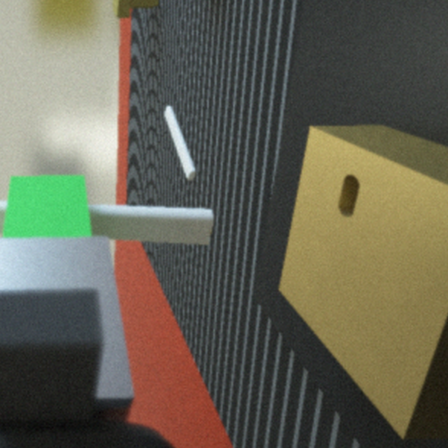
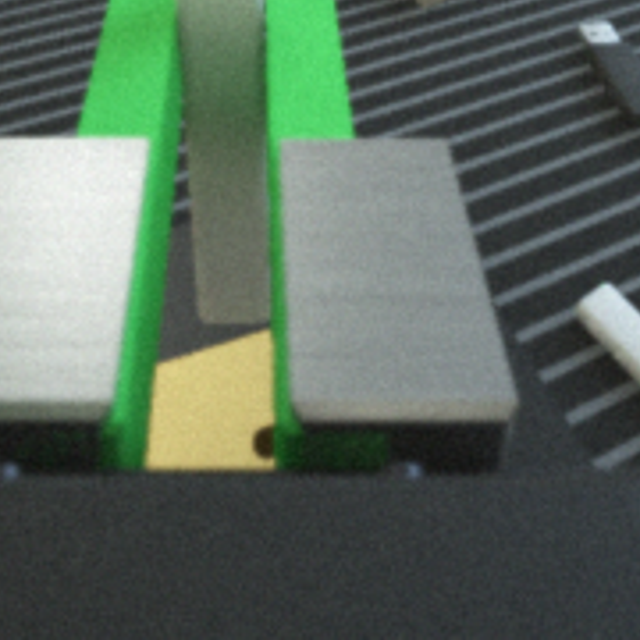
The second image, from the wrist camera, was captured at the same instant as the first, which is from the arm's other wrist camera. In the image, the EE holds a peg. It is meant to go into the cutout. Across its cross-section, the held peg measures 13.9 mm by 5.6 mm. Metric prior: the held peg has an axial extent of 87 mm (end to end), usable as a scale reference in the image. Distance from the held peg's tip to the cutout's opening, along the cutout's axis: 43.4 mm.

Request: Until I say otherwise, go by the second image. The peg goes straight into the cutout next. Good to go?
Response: Not yet. Tilt the peg's back end 3 degrees right and 6 degrees to the near side, pivoting on its tip. Twist it 18 degrees counterclockwise, as seen from its back end. Shift the peg 9.6 mm right and 3.7 mm to the far side. Then push it straight in.
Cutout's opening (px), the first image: (348, 196)
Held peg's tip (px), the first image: (208, 227)
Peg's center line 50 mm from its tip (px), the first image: (54, 220)
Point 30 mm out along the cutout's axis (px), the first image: (254, 197)
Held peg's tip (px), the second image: (236, 310)
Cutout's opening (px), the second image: (285, 436)
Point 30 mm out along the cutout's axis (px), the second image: (288, 340)
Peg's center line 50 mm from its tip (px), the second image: (223, 73)
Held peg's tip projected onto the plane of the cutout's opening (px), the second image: (238, 455)
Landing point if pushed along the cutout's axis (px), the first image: (342, 225)
